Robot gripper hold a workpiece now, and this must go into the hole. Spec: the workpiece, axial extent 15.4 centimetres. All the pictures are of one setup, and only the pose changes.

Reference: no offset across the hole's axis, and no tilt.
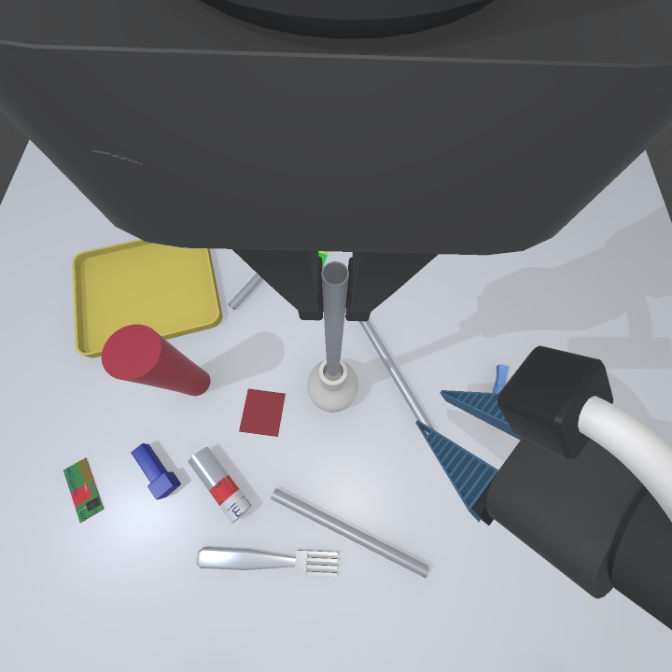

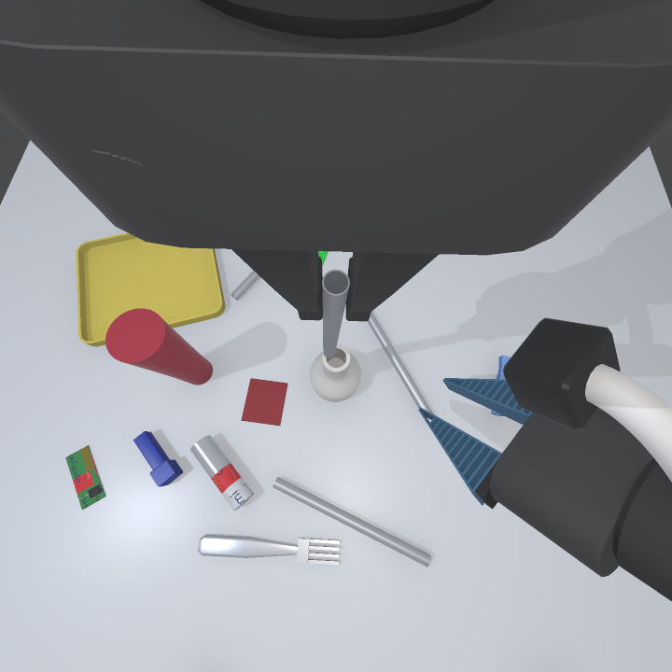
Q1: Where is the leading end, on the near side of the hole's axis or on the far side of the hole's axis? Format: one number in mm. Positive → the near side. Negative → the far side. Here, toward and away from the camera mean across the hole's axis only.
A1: -5

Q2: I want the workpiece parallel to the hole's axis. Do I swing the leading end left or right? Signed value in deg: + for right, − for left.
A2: 1
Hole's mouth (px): [336, 357]
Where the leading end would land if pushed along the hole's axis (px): [329, 352]

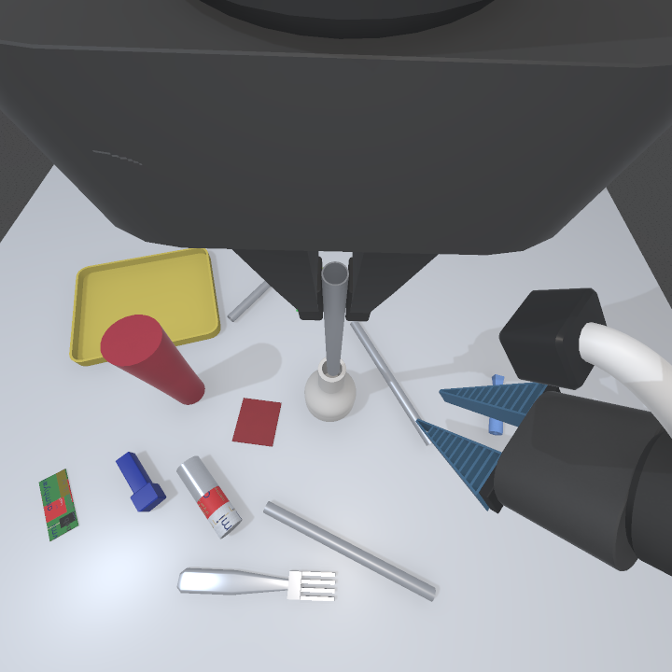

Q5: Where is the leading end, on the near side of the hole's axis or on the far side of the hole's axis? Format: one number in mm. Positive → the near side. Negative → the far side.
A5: 2

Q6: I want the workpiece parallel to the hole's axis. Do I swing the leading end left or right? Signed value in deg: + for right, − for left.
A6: -1
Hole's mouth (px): [332, 368]
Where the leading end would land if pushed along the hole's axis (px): [333, 371]

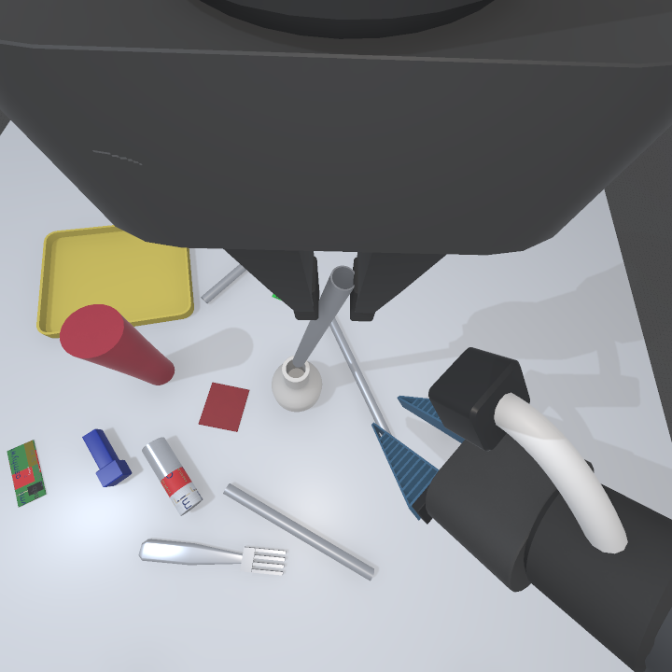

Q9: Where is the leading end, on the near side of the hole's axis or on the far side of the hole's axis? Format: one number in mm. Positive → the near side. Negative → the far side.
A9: -2

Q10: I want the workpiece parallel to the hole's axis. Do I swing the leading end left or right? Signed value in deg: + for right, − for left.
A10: 6
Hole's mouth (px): [295, 368]
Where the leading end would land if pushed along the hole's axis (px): [298, 365]

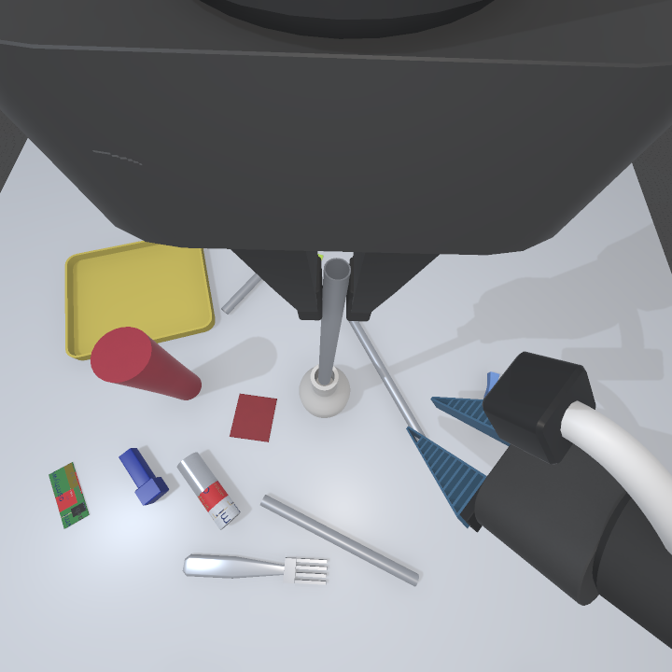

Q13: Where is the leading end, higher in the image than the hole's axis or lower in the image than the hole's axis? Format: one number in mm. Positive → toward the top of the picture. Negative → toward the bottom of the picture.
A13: -4

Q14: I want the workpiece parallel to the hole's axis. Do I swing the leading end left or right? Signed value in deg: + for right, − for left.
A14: 2
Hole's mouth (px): [324, 376]
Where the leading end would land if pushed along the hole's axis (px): [324, 380]

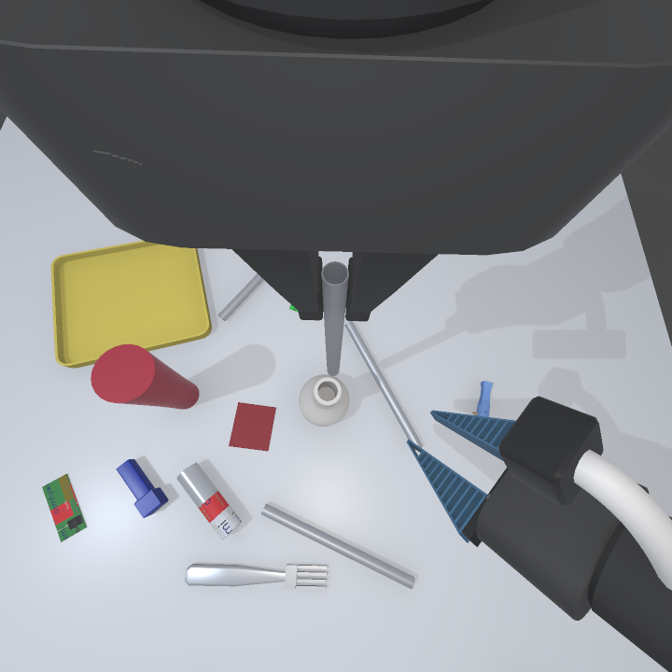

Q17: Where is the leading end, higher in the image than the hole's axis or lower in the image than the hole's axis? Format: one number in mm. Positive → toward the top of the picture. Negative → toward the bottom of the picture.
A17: 15

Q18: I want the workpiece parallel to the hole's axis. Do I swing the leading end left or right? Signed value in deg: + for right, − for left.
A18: -4
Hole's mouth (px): [327, 391]
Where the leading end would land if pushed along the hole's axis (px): [332, 372]

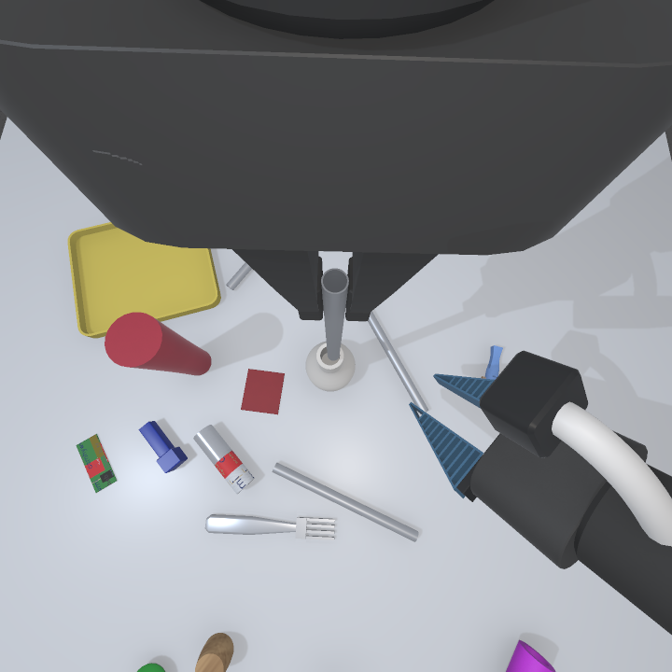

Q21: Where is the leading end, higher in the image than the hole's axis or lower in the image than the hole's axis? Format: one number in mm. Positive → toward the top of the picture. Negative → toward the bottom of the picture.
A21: -1

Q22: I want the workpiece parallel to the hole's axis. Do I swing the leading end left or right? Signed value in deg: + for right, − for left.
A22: 0
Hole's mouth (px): [330, 355]
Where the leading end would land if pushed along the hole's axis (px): [333, 356]

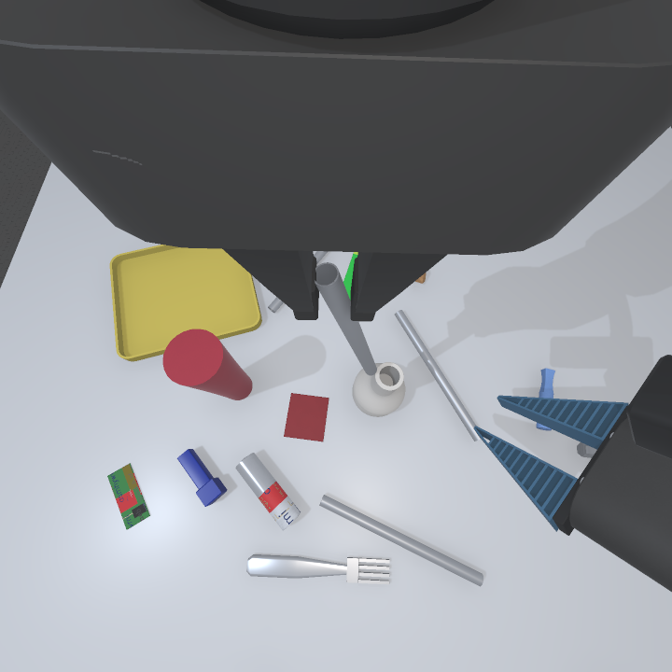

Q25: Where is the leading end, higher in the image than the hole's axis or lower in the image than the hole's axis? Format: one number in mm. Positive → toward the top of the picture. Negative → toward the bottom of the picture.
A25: 5

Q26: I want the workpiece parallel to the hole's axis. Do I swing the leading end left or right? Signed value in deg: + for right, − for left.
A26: -13
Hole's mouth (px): [389, 375]
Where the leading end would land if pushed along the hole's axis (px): [370, 370]
